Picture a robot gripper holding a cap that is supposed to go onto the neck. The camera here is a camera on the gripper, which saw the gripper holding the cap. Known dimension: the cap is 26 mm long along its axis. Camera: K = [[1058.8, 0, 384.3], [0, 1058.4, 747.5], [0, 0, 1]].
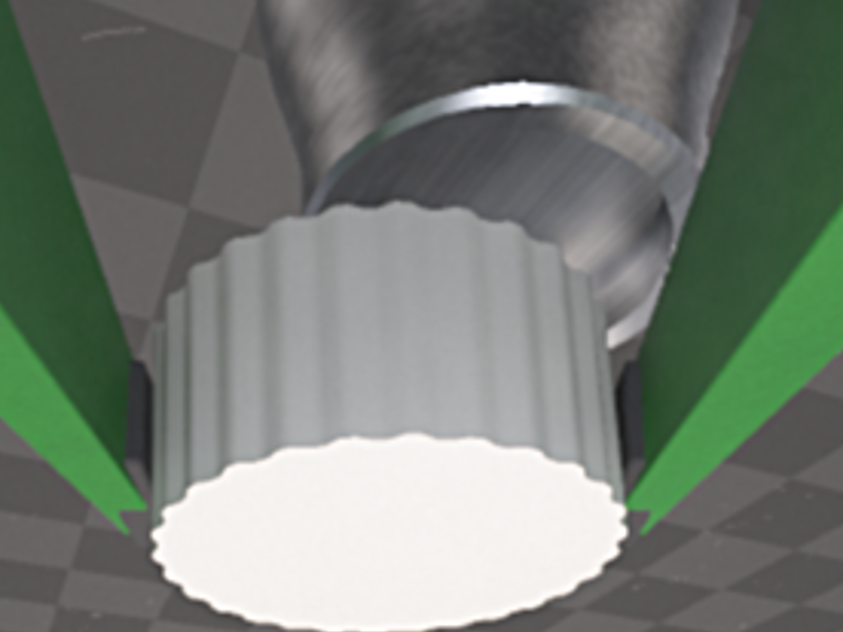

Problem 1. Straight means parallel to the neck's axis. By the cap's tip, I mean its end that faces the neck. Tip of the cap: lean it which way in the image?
Right
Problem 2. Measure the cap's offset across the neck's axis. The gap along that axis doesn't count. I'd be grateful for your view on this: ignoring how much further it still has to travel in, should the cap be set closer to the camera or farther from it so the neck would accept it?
closer
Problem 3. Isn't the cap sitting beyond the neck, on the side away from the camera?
Yes
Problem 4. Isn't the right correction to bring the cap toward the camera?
Yes
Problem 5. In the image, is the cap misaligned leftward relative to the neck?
Yes
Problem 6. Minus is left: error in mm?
-15.5 mm
